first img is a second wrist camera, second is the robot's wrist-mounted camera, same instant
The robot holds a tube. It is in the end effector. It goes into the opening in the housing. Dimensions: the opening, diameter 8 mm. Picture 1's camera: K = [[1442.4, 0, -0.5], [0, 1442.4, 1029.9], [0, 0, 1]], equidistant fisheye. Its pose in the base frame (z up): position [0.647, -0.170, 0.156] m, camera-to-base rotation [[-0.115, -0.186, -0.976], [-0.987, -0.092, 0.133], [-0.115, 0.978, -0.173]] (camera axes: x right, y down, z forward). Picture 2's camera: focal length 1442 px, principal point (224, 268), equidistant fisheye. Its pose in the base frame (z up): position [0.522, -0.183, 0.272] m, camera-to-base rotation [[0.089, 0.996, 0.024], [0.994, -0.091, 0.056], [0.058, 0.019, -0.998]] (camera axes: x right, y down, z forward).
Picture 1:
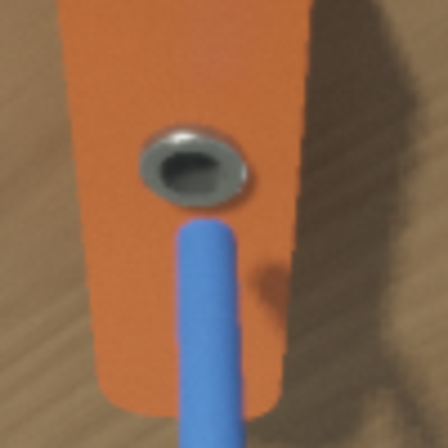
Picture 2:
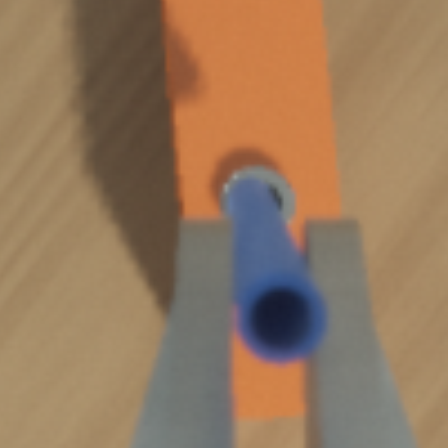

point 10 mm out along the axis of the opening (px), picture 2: (263, 202)
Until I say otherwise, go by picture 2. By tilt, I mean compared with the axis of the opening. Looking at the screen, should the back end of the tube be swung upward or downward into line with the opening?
upward
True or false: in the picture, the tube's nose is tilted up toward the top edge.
True
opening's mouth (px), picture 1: (191, 173)
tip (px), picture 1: (206, 239)
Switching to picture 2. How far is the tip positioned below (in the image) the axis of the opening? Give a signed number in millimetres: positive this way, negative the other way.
-0.6
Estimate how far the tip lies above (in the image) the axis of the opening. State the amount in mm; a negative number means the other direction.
0.6
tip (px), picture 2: (250, 198)
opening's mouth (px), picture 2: (258, 204)
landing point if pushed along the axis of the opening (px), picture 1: (210, 179)
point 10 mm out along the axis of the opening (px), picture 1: (187, 232)
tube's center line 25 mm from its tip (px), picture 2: (253, 210)
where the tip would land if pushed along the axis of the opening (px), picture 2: (245, 200)
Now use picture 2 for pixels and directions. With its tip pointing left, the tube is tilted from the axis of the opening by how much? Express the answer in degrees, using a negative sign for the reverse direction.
-3
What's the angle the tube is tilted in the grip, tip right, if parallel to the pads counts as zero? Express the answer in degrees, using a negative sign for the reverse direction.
0
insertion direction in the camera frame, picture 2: [-0.06, -0.02, 1.00]
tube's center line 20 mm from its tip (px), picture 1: (210, 361)
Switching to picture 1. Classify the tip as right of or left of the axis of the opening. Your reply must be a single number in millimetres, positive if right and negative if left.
2.2
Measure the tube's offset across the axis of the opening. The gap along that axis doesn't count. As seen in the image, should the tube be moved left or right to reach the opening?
Left
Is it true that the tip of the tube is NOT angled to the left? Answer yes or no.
no
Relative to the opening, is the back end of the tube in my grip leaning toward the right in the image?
Yes
